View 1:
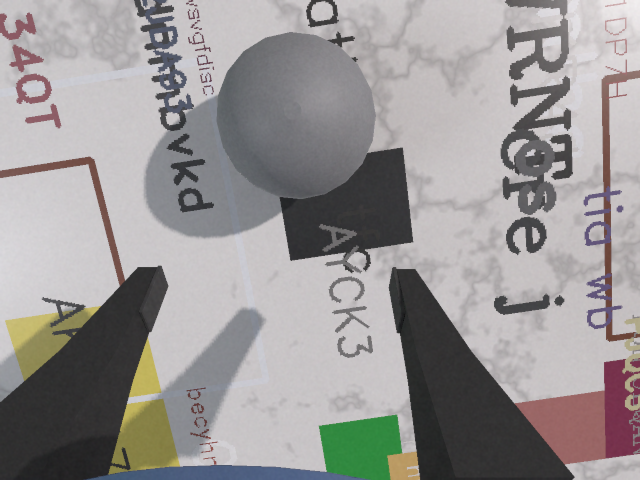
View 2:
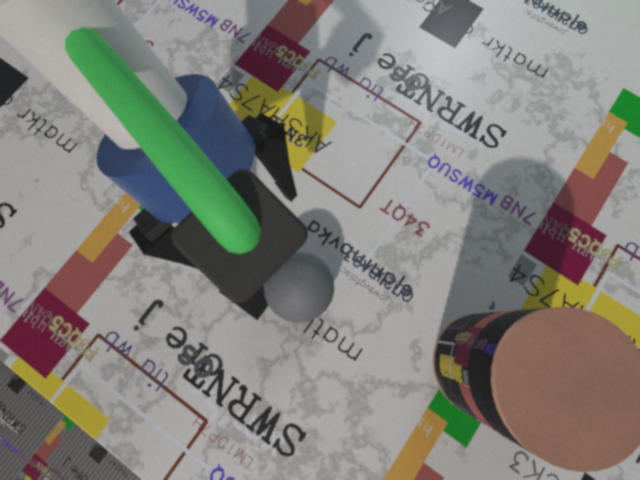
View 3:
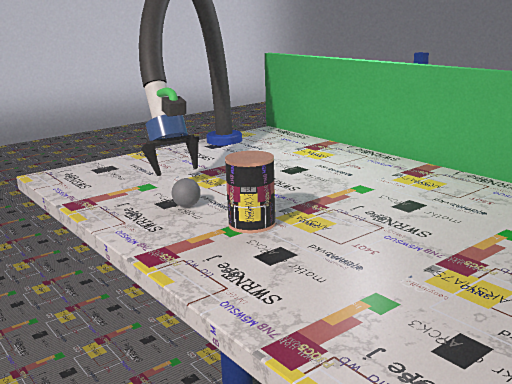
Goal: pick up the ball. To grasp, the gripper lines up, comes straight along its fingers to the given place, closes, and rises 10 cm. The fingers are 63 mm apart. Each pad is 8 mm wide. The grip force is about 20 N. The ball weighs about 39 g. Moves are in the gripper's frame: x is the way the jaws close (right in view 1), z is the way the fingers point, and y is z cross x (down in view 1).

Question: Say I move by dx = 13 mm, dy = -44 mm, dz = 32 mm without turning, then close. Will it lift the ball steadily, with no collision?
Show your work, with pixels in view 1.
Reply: Open fingertips: [209, 77] and [443, 80]
Their height above the table: 44 mm
Way in: clear.
The fingers overlap it by 9 mm from their tips.
They meet a corner or a slope.
That's too steep for friction to hold.
Answer: No
